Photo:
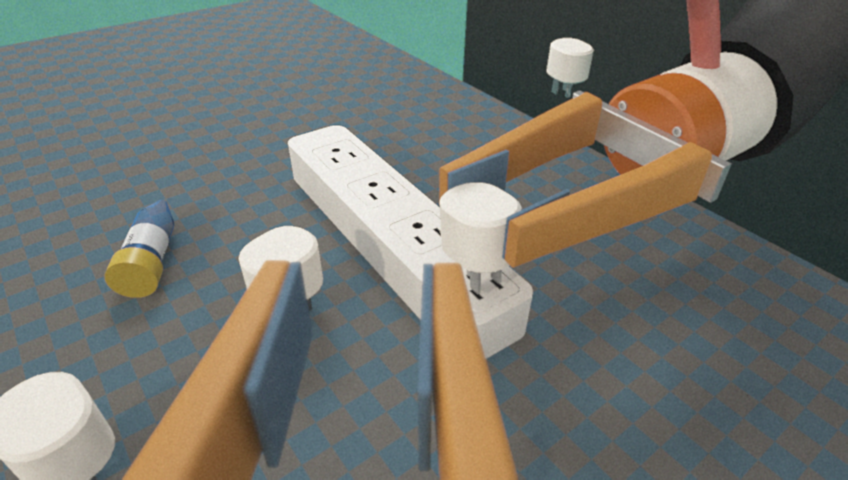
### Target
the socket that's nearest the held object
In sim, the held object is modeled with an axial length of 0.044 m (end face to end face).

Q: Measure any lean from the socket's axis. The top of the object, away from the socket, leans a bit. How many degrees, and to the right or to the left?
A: 3.7° to the left
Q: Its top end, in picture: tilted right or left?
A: left
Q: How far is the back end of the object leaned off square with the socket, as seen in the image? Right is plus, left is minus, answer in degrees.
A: -3.7°
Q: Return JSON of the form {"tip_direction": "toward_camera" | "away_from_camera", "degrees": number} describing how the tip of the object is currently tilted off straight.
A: {"tip_direction": "toward_camera", "degrees": 4.4}
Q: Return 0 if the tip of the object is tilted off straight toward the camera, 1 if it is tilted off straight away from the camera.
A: 0
